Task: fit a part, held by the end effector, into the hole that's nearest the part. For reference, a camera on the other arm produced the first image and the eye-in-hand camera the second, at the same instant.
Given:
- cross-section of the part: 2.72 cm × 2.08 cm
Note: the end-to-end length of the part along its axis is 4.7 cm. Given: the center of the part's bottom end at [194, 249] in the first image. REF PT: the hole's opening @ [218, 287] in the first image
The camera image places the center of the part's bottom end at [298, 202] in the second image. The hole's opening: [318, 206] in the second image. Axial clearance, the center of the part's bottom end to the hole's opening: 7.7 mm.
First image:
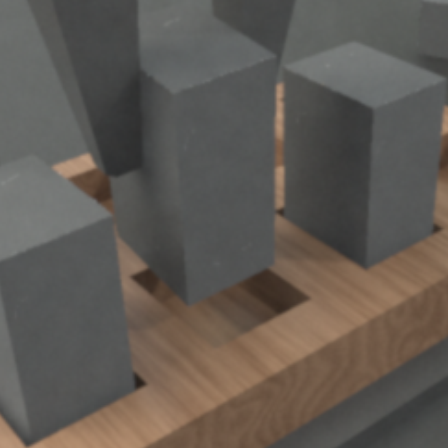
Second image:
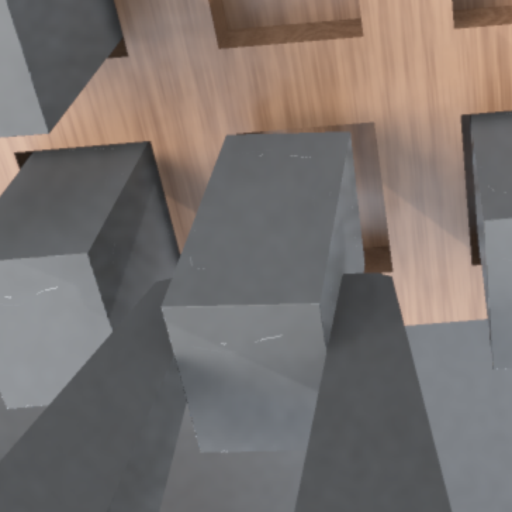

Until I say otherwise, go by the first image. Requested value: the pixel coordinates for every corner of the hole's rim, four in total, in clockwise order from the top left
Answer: [128, 276], [220, 234], [312, 298], [215, 349]

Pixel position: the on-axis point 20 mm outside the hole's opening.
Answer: [213, 204]

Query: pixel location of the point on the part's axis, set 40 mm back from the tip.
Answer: [183, 76]

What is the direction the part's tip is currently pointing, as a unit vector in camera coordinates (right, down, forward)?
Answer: [0.02, 0.78, 0.62]

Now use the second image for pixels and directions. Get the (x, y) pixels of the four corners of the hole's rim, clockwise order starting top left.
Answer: [236, 133], [374, 121], [393, 272], [267, 282]

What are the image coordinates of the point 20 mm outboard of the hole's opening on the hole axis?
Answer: [308, 261]

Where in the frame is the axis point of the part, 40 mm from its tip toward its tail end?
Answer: [263, 351]

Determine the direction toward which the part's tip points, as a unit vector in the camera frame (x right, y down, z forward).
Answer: [0.01, -0.62, 0.78]

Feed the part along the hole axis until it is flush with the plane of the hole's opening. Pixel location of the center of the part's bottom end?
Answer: [302, 183]

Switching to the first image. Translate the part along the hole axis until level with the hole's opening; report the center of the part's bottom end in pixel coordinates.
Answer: [196, 280]

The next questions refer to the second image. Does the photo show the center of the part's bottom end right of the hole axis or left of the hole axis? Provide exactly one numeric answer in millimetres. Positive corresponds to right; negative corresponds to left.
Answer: -4

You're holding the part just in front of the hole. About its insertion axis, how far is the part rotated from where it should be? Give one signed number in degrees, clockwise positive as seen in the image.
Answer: +2°

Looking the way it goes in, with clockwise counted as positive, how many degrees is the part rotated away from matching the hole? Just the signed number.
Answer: +2

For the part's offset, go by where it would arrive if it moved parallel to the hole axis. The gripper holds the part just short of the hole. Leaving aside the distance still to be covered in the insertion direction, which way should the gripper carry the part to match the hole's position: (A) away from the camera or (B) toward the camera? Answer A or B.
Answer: A

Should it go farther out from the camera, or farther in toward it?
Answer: Farther out from the camera, 4 mm.

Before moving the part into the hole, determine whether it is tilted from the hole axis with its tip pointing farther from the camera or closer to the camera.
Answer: Closer

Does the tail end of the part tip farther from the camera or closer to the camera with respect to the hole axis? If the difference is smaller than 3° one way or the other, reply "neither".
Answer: Farther

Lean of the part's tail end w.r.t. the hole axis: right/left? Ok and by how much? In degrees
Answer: Left, 1°
